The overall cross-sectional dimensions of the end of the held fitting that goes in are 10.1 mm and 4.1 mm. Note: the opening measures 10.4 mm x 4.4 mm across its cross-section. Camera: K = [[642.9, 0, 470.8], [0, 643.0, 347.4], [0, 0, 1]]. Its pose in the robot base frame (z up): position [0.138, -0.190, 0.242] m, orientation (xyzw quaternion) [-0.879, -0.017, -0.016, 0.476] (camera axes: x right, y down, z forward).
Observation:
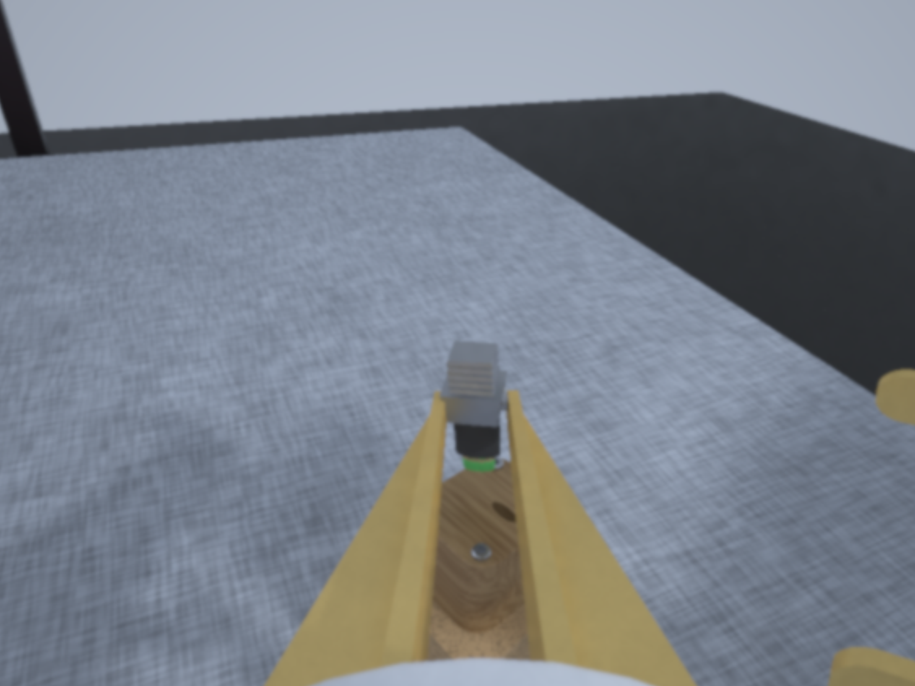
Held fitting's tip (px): [478, 467]
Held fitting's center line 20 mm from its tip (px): [476, 417]
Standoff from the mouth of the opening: 0.0106 m
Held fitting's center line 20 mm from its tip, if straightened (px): [482, 416]
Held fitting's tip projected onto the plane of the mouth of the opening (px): [477, 491]
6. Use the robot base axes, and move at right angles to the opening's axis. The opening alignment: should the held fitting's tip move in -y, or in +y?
-y
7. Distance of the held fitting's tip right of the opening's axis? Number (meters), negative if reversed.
-0.0091
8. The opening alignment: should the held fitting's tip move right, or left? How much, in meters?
0.0091 m right
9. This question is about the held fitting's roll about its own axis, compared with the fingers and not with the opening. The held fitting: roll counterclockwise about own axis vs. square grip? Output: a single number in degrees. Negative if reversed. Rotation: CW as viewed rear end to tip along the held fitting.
-10
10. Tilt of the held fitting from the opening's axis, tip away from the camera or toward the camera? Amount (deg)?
1 degree away
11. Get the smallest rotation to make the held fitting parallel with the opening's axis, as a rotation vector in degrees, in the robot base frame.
[-1, 5, 0]
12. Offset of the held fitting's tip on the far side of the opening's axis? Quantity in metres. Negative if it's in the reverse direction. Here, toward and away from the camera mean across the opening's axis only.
0.0074
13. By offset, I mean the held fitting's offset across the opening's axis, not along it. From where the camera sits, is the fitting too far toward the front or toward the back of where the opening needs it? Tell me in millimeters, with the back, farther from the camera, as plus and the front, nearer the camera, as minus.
+7.4 mm
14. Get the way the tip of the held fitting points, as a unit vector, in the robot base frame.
[0.09, 0.02, -1.00]
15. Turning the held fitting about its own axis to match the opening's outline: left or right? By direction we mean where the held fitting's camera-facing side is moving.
Left
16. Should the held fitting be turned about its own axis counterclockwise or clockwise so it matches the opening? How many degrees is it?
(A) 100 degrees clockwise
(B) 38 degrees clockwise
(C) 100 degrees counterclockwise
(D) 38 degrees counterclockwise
B
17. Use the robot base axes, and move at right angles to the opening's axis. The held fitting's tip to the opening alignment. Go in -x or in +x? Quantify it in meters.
0.0085 m +x
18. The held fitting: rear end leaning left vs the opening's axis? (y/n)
Yes
